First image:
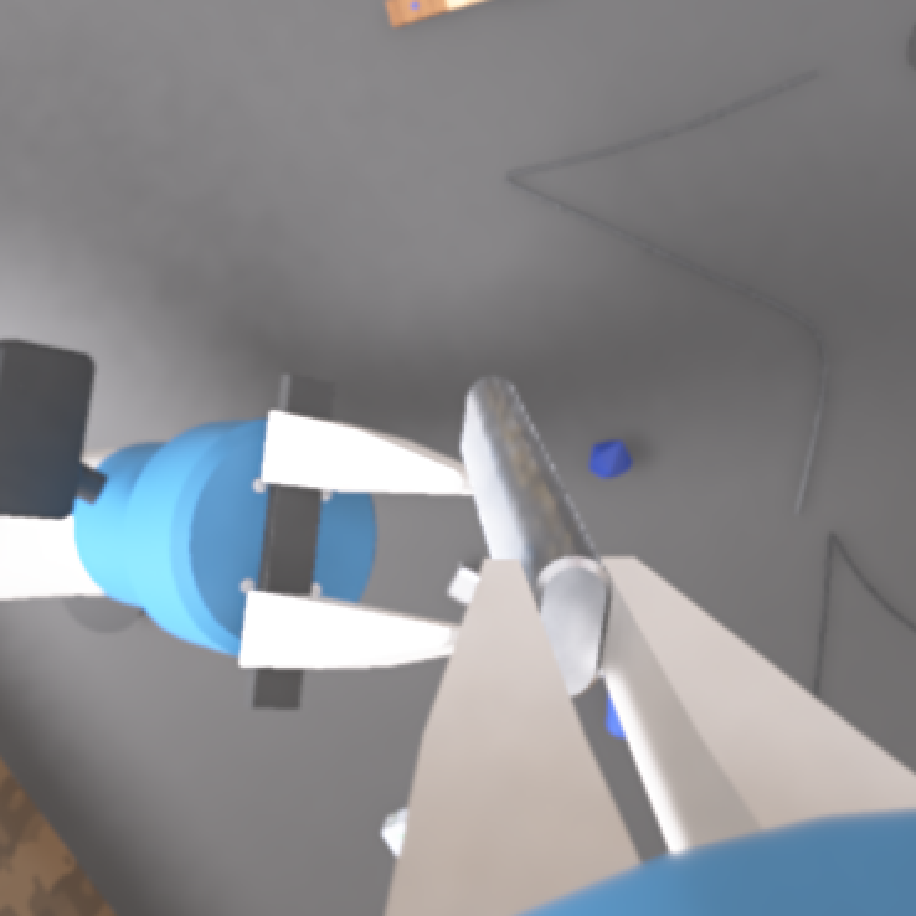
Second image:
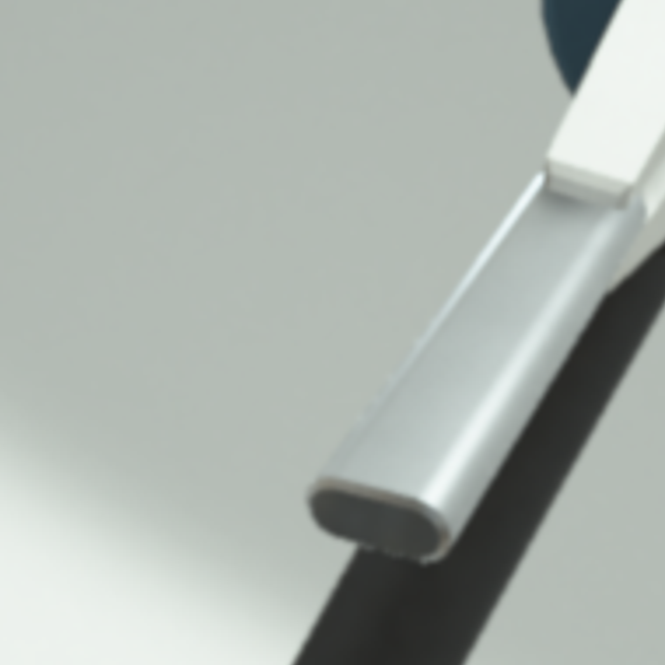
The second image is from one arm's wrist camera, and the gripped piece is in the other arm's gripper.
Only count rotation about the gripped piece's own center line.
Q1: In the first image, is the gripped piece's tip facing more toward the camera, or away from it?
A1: Away
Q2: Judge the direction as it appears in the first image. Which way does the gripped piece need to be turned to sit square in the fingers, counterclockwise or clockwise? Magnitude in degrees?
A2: Counterclockwise, 6.3°
